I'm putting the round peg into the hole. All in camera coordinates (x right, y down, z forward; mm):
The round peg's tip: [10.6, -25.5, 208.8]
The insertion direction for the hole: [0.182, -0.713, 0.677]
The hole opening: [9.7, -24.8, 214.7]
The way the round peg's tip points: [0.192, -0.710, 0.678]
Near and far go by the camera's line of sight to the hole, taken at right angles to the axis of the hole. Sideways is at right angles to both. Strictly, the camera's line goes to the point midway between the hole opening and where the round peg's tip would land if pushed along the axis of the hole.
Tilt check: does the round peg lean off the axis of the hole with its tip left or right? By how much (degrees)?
right, 0.6°
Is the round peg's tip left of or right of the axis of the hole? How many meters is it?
right, 0.0009 m
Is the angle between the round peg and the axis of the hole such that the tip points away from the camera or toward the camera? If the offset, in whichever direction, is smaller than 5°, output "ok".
ok
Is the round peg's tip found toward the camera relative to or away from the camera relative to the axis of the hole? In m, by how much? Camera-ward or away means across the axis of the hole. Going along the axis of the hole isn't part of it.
toward, 0.0050 m
